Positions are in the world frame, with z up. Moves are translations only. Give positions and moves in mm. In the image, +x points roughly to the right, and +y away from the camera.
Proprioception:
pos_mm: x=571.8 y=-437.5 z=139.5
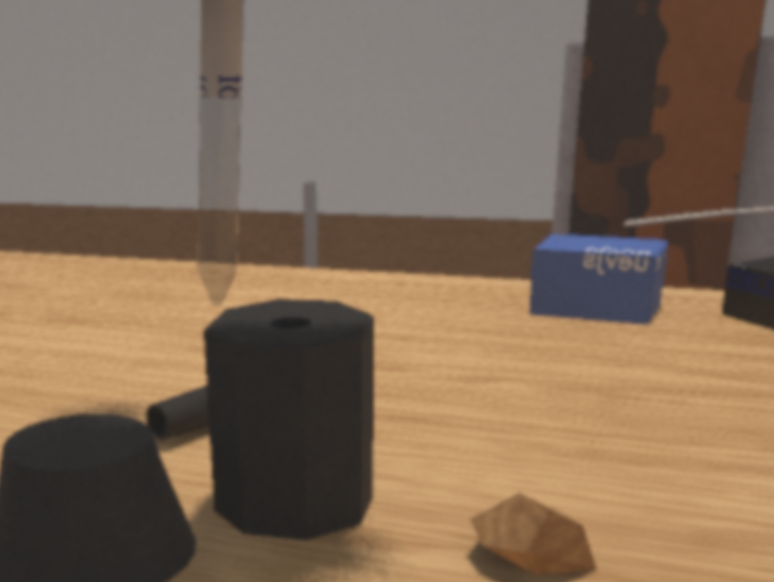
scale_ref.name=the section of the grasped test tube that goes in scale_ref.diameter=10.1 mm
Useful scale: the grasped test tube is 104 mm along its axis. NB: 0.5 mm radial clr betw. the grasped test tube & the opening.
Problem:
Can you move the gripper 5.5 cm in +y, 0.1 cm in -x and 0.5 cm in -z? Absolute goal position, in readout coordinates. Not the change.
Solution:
x=570.8 y=-382.5 z=134.5
